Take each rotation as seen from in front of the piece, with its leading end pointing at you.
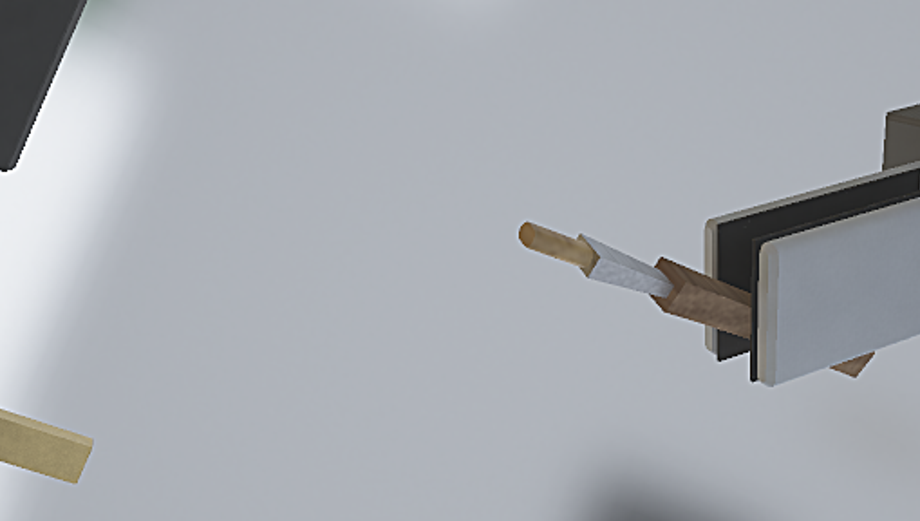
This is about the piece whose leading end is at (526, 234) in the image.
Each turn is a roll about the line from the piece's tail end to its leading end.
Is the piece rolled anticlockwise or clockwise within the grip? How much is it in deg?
13 deg clockwise
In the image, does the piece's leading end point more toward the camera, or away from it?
toward
